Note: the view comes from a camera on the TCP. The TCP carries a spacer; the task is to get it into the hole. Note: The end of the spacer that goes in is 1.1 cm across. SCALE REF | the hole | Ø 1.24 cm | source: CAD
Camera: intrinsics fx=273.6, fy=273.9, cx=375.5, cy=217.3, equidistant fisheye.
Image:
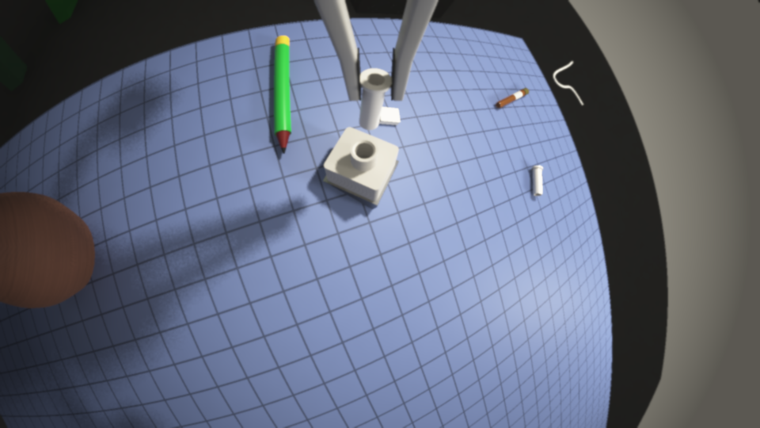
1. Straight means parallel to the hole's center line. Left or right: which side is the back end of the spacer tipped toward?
Right

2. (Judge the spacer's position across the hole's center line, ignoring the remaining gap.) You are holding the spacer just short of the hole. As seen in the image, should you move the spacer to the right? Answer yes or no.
No

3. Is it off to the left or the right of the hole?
right
